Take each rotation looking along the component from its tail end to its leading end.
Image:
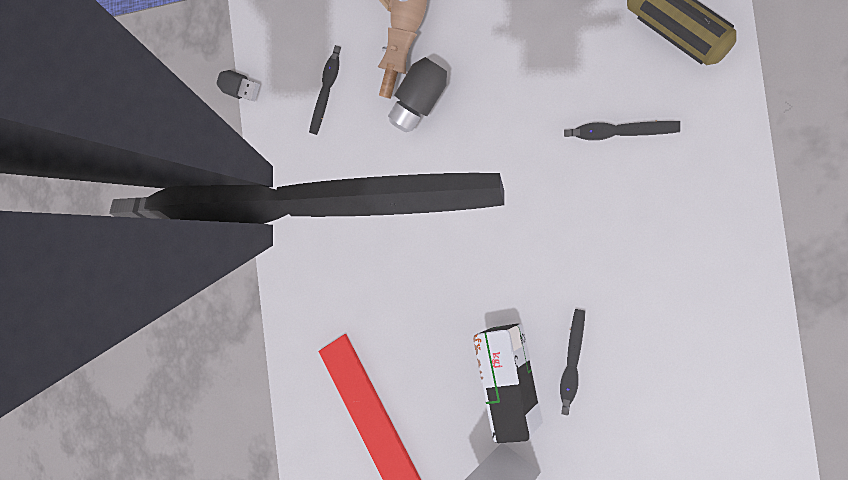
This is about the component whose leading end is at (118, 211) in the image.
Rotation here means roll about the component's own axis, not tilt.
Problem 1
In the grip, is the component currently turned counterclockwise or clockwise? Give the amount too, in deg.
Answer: clockwise, 22 degrees
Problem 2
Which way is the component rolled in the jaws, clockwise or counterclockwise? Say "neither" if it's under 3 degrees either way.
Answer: clockwise
